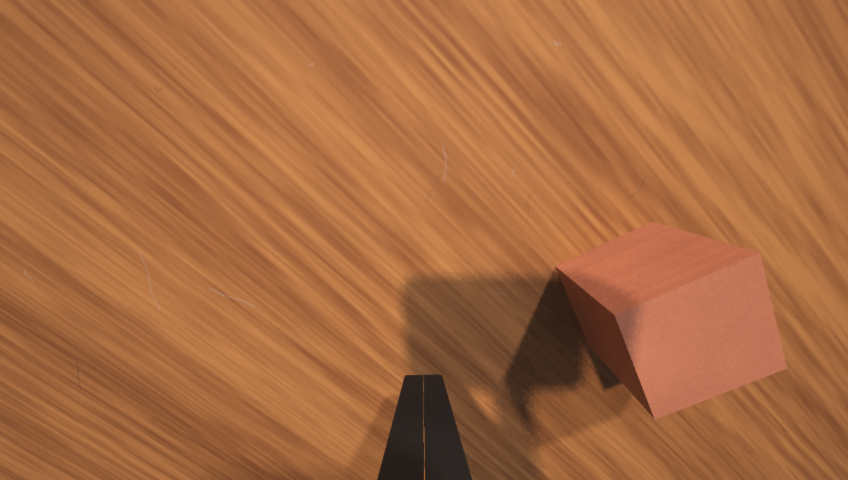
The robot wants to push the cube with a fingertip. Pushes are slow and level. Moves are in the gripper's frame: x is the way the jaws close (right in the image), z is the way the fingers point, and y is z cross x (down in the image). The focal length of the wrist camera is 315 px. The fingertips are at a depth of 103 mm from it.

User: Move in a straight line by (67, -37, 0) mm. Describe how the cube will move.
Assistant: It slides, and turns clockwise by about 40° (seen from above).

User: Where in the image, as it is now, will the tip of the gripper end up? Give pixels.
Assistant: (645, 278)

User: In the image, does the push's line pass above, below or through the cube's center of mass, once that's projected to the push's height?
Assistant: Above it

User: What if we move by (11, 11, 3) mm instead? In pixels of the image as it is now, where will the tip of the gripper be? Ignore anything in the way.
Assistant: (455, 404)
